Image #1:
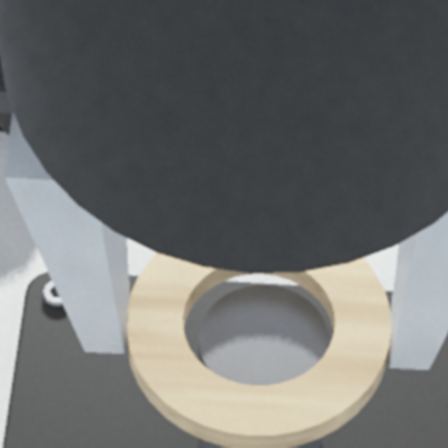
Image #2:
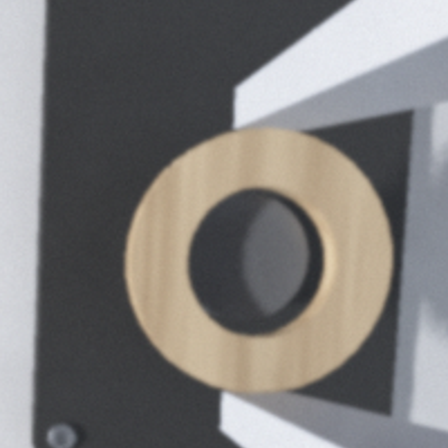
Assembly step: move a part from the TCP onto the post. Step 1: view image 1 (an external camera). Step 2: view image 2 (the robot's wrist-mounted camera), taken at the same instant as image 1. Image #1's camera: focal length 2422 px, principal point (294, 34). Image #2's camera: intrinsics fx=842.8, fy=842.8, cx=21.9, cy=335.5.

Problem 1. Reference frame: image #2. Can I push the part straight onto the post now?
Yes. It's lined up and straight, so push it straight on.
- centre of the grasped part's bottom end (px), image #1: (258, 336)
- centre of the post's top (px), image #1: (263, 338)
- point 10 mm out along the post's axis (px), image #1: (265, 299)
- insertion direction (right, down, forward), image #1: [-0.03, 0.65, 0.76]
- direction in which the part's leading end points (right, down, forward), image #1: [-0.03, 0.65, 0.76]
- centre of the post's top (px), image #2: (245, 257)
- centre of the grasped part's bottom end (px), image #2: (252, 262)
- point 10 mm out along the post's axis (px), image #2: (268, 257)
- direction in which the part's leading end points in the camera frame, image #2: [-0.05, -0.10, 0.99]
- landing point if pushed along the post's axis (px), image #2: (249, 262)
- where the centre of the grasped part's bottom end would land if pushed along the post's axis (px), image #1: (258, 342)
